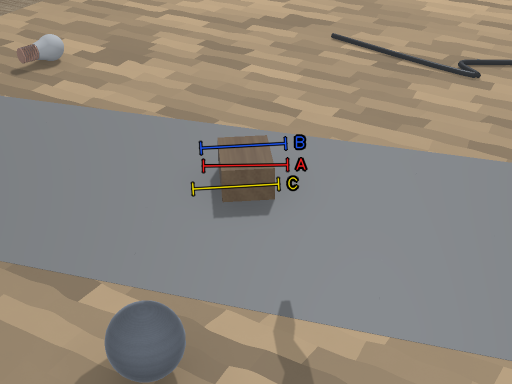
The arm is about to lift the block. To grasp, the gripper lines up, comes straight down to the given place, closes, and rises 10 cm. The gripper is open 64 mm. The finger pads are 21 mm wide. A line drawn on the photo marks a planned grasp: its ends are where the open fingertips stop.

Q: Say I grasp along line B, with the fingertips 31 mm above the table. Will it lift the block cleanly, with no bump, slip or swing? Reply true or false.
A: false
